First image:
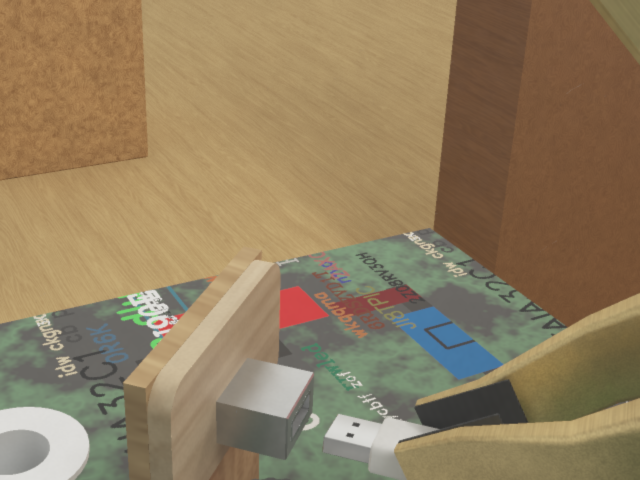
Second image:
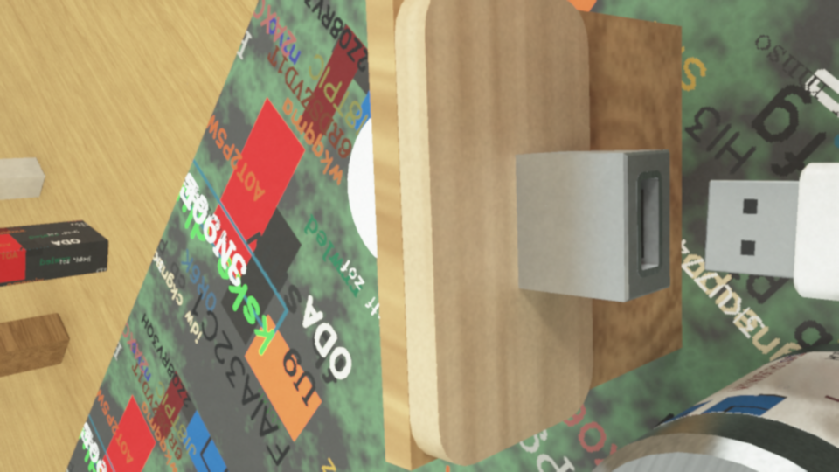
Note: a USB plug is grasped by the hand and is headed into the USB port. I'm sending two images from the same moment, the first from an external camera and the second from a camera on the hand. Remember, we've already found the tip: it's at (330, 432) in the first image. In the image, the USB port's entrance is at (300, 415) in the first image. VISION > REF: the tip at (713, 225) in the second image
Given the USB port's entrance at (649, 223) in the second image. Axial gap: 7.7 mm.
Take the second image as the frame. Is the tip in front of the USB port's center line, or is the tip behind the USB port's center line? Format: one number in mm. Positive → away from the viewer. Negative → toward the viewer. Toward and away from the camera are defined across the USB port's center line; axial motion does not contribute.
+3
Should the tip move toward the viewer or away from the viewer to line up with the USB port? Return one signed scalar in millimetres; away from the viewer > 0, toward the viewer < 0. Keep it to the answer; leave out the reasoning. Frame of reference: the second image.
-3
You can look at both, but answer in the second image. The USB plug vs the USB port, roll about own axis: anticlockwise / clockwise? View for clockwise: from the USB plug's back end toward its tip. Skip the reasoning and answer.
Clockwise
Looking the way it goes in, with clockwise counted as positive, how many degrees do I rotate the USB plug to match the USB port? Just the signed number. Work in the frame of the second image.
-7
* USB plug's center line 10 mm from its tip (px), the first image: (369, 441)
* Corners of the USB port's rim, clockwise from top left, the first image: (309, 393), (308, 409), (292, 438), (292, 422)
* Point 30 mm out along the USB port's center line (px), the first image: (419, 443)
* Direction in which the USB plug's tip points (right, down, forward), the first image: [-0.95, -0.18, 0.26]
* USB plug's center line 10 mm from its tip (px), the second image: (790, 229)
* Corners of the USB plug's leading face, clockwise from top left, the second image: (708, 179), (723, 181), (717, 269), (703, 270)
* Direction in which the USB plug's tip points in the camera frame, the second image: [-0.72, -0.05, 0.70]
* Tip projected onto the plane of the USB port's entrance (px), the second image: (660, 222)
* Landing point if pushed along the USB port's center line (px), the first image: (300, 425)
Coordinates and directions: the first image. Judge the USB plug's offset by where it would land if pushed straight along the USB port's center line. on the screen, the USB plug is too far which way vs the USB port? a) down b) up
a
